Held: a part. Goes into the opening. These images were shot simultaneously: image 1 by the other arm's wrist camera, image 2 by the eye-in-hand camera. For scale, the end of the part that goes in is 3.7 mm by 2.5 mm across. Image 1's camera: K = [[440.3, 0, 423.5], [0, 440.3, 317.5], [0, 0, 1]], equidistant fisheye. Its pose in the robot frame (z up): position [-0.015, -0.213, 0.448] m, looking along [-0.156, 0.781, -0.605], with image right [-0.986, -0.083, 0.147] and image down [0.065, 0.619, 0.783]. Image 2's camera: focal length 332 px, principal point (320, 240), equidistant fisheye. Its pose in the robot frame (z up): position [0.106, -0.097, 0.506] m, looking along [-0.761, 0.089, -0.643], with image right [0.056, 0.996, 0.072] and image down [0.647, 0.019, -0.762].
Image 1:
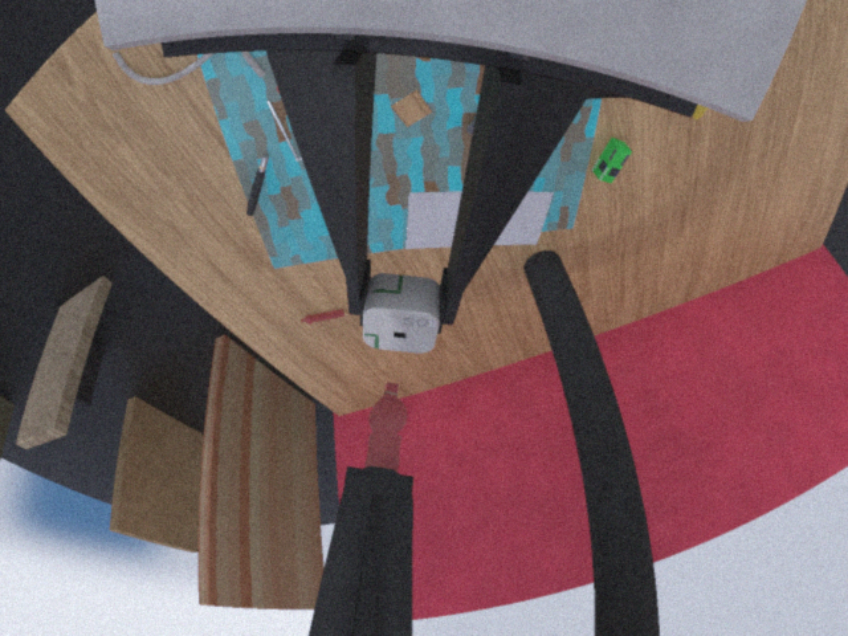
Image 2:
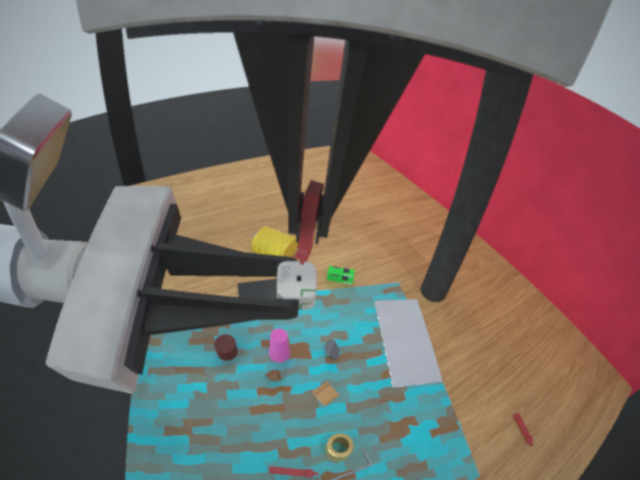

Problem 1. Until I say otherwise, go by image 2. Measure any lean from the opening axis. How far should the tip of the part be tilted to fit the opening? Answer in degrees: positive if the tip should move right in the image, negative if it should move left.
+2°
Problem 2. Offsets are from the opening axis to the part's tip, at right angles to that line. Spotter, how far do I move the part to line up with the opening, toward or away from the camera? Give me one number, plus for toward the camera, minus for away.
-1 mm
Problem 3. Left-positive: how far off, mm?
-1 mm
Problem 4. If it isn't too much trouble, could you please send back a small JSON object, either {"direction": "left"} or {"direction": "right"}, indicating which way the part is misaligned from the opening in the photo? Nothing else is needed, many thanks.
{"direction": "right"}
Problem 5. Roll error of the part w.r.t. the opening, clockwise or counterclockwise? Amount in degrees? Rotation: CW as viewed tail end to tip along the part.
Hard to tell from this view: somewhere between 42 degrees clockwise and 4 degrees clockwise. I'd look again from closer, or from another side.
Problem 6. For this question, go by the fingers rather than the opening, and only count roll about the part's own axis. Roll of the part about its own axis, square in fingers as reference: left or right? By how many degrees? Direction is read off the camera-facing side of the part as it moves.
Can't tell exactly from this view: somewhere between 27 degrees left and 12 degrees right. A closer look or another angle would help.
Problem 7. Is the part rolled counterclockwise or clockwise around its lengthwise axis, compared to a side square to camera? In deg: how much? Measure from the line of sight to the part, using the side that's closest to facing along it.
Hard to tell from this view: probably between 25 degrees clockwise and 19 degrees counterclockwise. I'd look again from closer, or from another side.
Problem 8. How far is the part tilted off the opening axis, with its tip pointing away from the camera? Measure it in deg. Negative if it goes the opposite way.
1
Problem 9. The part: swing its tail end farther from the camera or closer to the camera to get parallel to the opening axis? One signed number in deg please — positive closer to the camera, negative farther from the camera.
-1
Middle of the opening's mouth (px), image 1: (399, 335)
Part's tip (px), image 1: (392, 384)
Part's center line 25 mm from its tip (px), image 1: (382, 458)
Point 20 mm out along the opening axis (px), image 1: (394, 386)
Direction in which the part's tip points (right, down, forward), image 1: [0.08, -0.81, 0.59]
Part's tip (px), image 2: (302, 262)
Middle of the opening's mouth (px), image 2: (299, 278)
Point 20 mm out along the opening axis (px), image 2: (300, 259)
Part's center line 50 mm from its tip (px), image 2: (312, 199)
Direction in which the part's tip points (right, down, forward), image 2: [-0.13, 0.60, 0.79]
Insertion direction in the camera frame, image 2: [-0.09, 0.62, 0.78]
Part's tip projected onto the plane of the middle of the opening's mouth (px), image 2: (300, 279)
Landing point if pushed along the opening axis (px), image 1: (397, 336)
